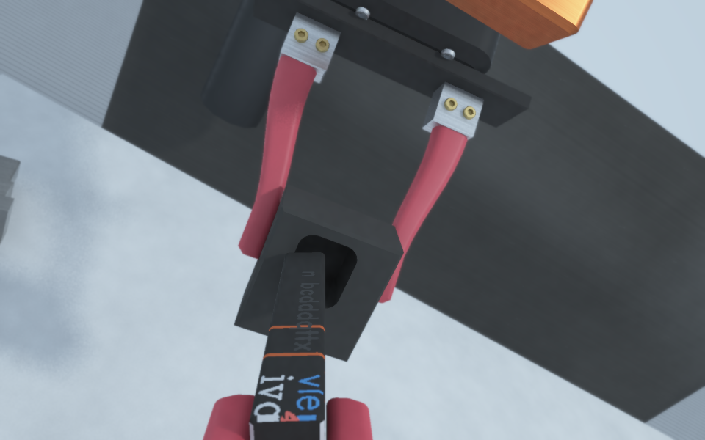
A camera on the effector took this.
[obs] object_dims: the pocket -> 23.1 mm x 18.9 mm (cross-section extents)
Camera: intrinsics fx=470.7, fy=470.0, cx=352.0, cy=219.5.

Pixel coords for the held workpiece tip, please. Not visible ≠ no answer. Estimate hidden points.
(305, 276)
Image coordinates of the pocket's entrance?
(319, 272)
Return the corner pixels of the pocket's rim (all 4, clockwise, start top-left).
(304, 230), (362, 252), (332, 312), (276, 293)
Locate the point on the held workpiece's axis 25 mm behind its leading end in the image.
(301, 316)
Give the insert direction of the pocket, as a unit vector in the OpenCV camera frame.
[-0.05, -0.37, 0.93]
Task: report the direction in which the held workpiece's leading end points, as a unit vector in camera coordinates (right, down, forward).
[-0.06, -0.30, 0.95]
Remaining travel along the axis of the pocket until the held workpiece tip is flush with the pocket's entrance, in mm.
1.2 mm
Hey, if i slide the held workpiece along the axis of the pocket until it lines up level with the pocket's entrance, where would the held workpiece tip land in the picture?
(305, 274)
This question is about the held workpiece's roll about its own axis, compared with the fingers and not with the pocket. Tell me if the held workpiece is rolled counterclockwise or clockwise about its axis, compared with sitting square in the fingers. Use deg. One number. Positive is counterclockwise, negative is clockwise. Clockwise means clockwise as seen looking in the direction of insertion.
4
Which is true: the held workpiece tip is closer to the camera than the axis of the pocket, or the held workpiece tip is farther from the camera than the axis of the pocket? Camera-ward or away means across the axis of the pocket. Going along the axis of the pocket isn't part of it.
farther
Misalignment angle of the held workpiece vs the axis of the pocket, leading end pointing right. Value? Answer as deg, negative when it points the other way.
0
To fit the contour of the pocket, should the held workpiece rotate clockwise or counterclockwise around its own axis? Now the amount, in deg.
23° clockwise
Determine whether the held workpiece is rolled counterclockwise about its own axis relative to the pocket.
yes
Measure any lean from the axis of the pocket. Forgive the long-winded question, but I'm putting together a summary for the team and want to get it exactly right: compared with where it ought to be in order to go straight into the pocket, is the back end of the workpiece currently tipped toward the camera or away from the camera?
Toward
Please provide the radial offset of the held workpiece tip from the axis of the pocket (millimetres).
4.2
